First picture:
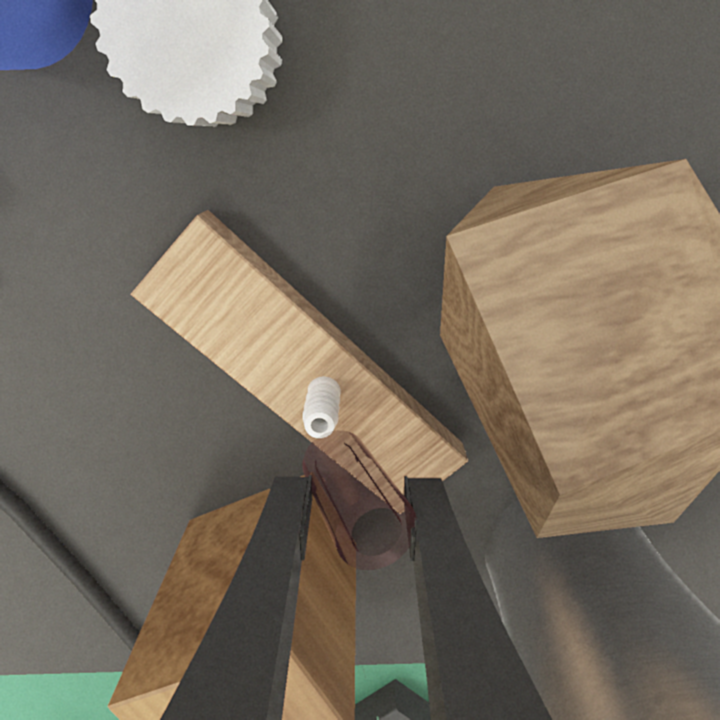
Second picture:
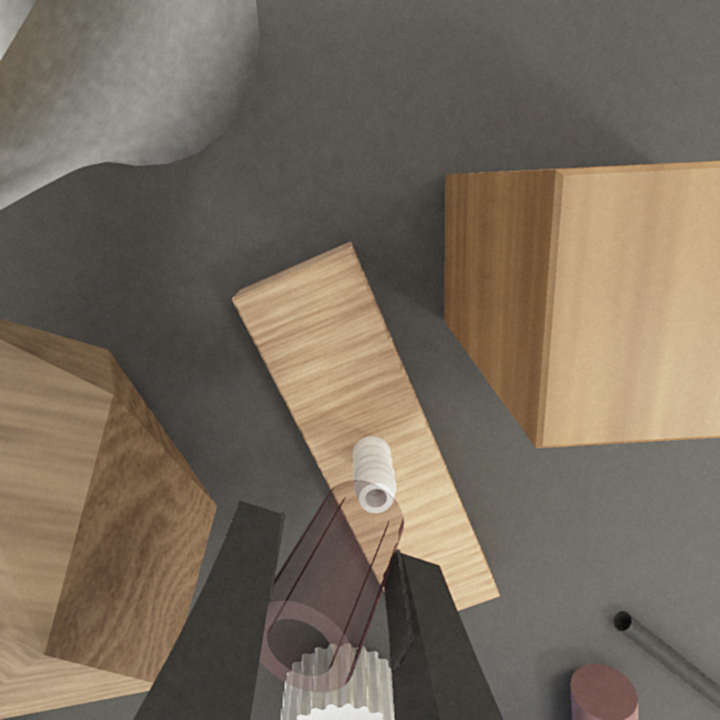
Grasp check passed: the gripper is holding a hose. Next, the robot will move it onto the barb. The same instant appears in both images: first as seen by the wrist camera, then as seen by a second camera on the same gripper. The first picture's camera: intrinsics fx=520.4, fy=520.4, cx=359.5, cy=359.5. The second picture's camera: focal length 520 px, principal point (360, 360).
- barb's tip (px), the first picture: (319, 425)
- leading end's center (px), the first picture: (335, 461)
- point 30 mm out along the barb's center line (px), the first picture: (307, 509)
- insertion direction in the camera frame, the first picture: [0.00, -0.40, 0.92]
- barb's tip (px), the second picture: (376, 498)
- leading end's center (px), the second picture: (363, 515)
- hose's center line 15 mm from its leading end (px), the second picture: (334, 575)
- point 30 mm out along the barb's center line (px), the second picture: (389, 619)
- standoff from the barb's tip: 11.0 mm
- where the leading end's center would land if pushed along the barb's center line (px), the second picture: (361, 481)
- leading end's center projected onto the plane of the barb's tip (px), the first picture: (337, 434)
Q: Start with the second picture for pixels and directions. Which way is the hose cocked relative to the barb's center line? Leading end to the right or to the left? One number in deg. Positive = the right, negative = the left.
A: +19
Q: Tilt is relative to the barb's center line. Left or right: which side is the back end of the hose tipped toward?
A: Left
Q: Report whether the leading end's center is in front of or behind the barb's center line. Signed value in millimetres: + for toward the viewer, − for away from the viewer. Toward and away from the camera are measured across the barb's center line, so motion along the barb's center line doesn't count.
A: +4.1
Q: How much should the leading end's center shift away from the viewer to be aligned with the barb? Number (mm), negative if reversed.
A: +4.1
